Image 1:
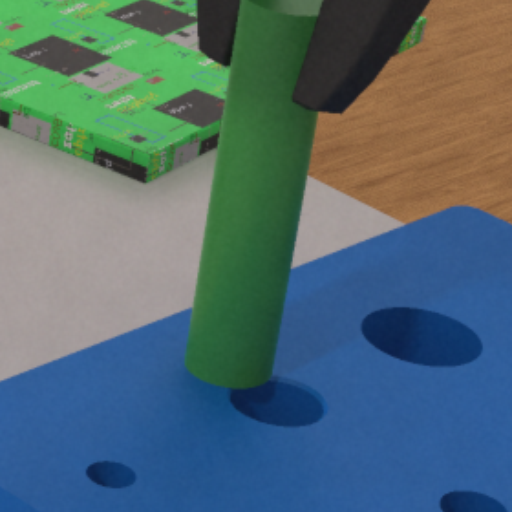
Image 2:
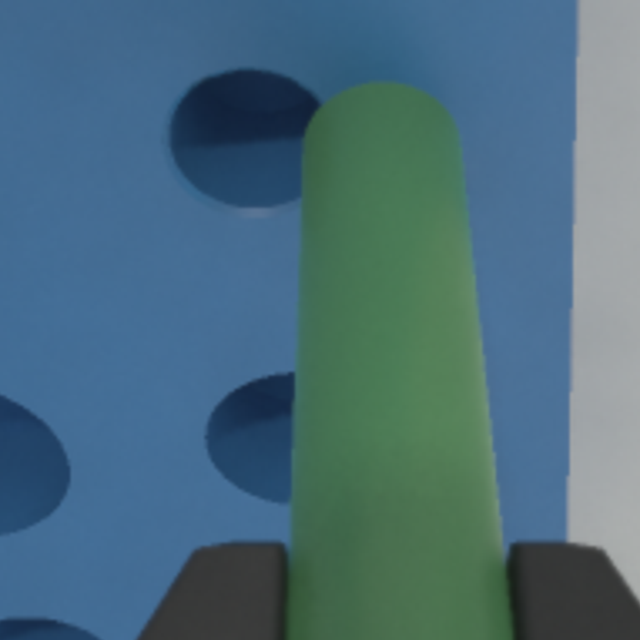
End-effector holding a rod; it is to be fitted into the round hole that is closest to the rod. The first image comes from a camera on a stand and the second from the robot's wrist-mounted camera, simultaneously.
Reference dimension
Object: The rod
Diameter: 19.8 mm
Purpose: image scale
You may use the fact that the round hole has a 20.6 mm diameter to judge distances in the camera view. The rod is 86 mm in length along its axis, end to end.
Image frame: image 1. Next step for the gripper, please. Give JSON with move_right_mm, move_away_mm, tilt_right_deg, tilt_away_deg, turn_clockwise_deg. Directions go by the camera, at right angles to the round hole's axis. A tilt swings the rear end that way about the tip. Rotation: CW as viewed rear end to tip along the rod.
{"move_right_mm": 12.0, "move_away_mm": -11.0, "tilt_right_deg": 1, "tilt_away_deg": 0, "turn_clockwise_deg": 0}
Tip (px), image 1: (228, 366)
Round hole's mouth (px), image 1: (277, 400)
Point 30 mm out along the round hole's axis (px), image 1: (301, 278)
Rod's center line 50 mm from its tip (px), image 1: (262, 160)
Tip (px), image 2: (381, 150)
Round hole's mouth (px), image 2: (251, 146)
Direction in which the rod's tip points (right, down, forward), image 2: [0.00, -0.70, 0.72]
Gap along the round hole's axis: 0.2 mm
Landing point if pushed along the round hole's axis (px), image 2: (381, 149)
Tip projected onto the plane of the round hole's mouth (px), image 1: (228, 367)
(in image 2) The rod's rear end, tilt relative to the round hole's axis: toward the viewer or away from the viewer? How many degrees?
Toward, 0.3 deg
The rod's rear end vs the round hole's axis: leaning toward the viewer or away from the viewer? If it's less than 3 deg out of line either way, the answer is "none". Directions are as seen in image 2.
none
